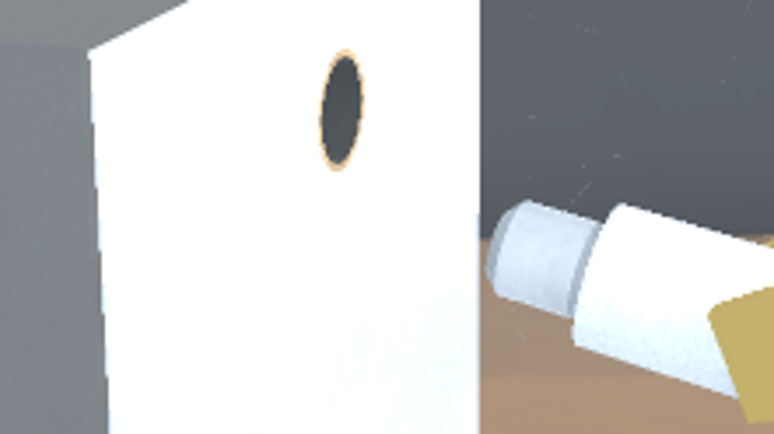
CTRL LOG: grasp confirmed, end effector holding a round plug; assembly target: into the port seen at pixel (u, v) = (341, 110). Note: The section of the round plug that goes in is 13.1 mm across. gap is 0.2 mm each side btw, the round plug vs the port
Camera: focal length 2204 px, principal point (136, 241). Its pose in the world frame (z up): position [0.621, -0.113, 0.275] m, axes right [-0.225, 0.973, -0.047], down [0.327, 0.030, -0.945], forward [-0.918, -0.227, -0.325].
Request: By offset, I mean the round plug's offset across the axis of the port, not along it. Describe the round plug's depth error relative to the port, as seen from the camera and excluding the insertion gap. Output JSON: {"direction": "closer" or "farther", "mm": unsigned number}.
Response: {"direction": "farther", "mm": 25.1}
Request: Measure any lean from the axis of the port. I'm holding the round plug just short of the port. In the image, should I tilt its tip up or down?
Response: Down
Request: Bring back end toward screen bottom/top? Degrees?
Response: Toward screen top, 10.8°
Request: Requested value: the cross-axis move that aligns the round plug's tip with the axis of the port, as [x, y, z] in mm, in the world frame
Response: [18.4, -4.6, 22.3]
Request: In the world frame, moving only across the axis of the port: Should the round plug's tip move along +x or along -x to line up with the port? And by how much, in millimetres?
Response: +x, 18.4 mm
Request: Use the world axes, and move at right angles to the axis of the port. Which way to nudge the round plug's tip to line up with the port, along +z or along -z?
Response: +z
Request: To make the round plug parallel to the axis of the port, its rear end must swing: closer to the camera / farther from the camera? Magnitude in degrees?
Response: closer, 3.2°
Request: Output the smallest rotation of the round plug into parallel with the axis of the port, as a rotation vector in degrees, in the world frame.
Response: [11, -3, 0]
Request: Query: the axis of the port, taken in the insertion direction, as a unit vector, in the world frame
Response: [-0.24, -0.97, 0.00]
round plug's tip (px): (498, 243)
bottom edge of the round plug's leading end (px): (488, 276)
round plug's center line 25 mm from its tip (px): (681, 300)
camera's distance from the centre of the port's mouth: 27.7 cm
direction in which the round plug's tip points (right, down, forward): [-0.88, -0.29, 0.38]
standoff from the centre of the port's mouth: 14.3 mm
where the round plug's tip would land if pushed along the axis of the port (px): (397, 232)
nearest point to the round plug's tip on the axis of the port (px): (450, 120)
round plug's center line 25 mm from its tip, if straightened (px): (687, 264)
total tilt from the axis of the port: 11.3°
